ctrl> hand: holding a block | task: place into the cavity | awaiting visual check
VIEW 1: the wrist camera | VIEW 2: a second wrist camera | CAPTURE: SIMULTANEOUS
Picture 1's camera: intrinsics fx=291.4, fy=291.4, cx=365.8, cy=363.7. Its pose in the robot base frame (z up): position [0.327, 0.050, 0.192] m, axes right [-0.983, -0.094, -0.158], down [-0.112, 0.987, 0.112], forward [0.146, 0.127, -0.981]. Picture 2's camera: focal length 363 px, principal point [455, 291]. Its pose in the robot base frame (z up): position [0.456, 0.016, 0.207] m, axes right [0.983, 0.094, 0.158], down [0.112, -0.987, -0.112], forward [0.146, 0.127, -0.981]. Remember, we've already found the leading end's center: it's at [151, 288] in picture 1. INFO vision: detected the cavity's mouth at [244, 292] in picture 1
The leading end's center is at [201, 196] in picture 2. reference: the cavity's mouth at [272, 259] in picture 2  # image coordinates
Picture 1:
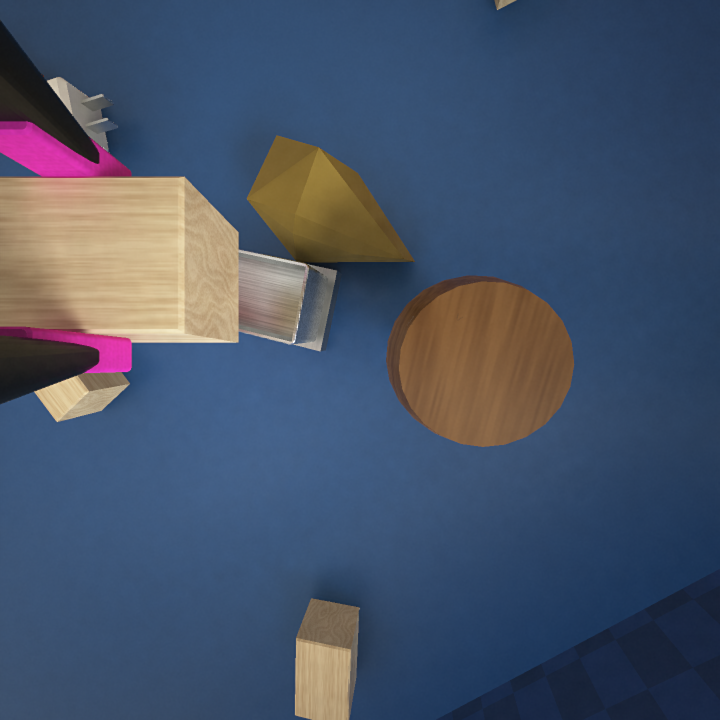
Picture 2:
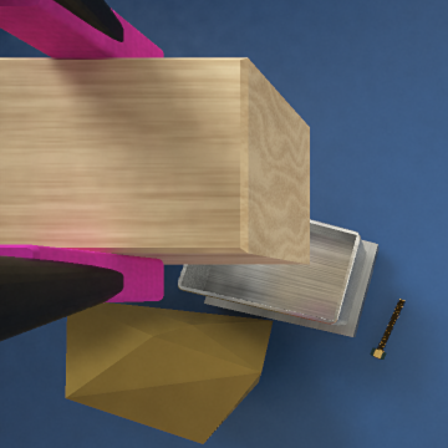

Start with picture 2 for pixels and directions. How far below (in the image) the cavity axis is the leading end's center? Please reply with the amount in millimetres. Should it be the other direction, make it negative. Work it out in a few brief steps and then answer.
Leading end at [201, 196], cavity at [272, 259]
Gap along the axis ≈ 50.6 mm
Pushed straight in, it lands at [272, 245]
Its miss has a component of 13.5 px toward the top of the picture
Scale that way ≈ 2.59 px/mm
Offset = 13.5 / 2.59 = 5.2 mm
Answer: -5.2

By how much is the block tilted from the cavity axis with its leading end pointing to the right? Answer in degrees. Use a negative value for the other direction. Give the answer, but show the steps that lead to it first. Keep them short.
Leading end at [201, 196]
20 mm back along its center line: [127, 169]
If it were straight, that would be at [145, 157]
The difference has a component of 18.8 px to the left
At about 5.98 px/mm, that's 18.8 / 5.98 = 3.1 mm
Its back end leans asin(3.1 / 20) = 9° that way, so its leading end points to the right
Answer: 9

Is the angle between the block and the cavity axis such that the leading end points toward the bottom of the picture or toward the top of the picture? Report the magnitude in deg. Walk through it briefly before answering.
Leading end at [201, 196]
20 mm back along its center line: [127, 169]
If it were straight, that would be at [145, 157]
The difference has a component of 11.5 px toward the bottom of the picture
At about 5.08 px/mm, that's 11.5 / 5.08 = 2.3 mm
Its back end leans asin(2.3 / 20) = 7° that way, so its leading end points toward the top of the picture
Answer: up, 7°

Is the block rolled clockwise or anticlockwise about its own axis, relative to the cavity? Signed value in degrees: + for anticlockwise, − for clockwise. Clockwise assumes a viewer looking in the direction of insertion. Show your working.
Across its leading end, its midline runs from [201, 132] to [201, 261]
Matched to the cavity, that would run from [216, 134] to [186, 259]
So it's rolled about 14° anticlockwise
Answer: 14

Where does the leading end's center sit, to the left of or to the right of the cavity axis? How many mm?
left, 0.5 mm
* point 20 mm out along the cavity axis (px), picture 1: [216, 285]
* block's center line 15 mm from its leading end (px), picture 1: [107, 272]
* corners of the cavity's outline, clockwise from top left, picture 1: [197, 243], [305, 266], [291, 341], [187, 315]
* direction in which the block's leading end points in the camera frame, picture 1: [0.00, 0.00, 1.00]
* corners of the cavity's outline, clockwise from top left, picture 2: [211, 196], [356, 235], [332, 320], [180, 285]
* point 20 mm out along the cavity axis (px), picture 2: [251, 247]
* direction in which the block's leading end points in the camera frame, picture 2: [0.00, 0.00, 1.00]
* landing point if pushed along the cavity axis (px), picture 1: [245, 303]

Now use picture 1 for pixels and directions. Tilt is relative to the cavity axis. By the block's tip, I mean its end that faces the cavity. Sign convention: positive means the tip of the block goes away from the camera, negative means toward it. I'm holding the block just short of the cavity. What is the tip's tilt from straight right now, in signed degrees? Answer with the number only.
8

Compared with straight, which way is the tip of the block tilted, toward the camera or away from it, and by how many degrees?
Away from the camera, 8°

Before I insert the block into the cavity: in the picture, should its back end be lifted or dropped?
Dropped
